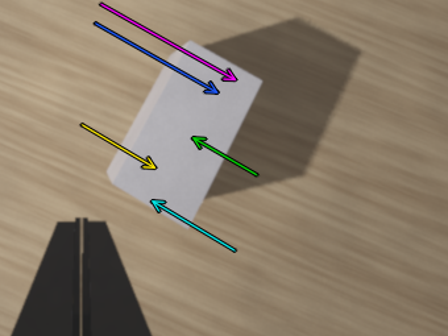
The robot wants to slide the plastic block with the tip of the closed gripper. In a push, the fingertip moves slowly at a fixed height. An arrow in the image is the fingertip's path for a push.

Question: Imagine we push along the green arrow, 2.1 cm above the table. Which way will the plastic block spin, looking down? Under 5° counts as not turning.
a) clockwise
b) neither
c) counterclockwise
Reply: b
